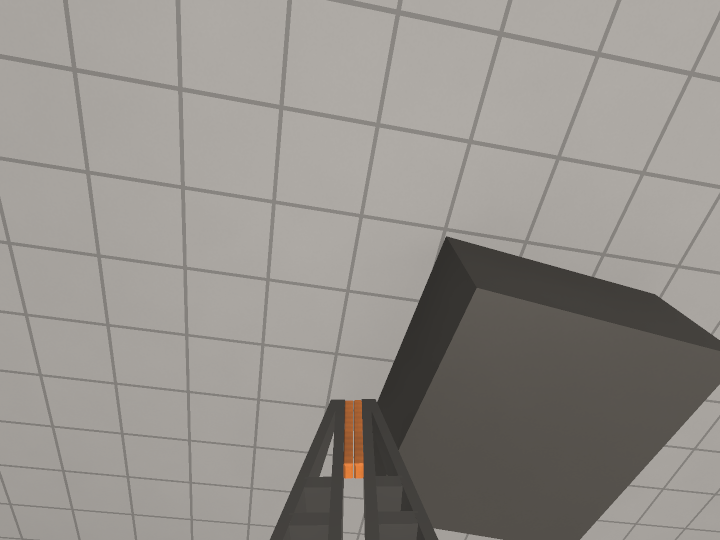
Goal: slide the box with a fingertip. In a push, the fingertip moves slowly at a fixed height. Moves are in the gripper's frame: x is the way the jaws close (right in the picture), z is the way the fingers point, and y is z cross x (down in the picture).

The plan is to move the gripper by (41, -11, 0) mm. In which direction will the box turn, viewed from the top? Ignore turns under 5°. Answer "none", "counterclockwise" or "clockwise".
clockwise
